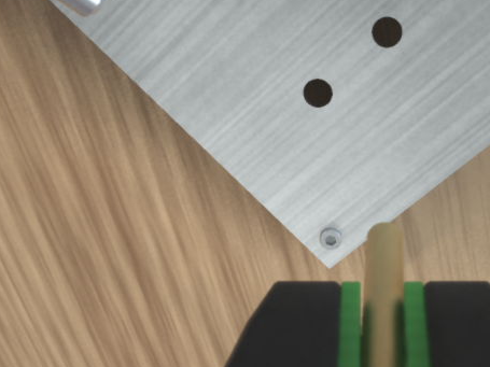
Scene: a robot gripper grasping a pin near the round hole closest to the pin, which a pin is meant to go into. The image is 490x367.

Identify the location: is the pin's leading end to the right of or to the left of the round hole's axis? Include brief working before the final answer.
Tip at (385, 238), round hole at (387, 32)
Gap along the axis ≈ 74.5 mm
Pushed straight in, it lands at (379, 48)
Its miss has a component of 8.1 px to the left
Scale that way ≈ 5.35 px/mm
Offset = 8.1 / 5.35 = 1.5 mm
Answer: Left
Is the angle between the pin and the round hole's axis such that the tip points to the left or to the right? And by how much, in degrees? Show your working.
Tip at (385, 238)
20 mm back along its center line: (382, 330)
If it were straight, that would be at (387, 329)
The difference has a component of 4.7 px to the left
At about 9.49 px/mm, that's 4.7 / 9.49 = 0.5 mm
Its rear end leans asin(0.5 / 20) = 1° that way, so its tip points to the right
Answer: 1° right
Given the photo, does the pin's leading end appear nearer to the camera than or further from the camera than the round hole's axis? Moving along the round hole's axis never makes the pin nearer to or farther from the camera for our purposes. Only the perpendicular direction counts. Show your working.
Tip at (385, 238), round hole at (387, 32)
Gap along the axis ≈ 74.5 mm
Pushed straight in, it lands at (379, 48)
Its miss has a component of 16.0 px further from the camera
Scale that way ≈ 5.39 px/mm
Offset = 16.0 / 5.39 = 3.0 mm
Answer: Further
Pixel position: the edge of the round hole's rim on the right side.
(402, 31)
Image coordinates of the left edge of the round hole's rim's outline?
(371, 33)
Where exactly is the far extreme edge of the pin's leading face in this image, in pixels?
(385, 254)
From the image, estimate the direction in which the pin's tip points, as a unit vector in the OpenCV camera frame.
[0.02, -0.58, 0.81]
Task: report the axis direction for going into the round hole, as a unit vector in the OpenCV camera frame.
[0.00, -0.58, 0.81]
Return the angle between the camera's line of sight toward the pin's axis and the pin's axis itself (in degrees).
29
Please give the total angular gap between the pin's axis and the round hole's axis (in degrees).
1
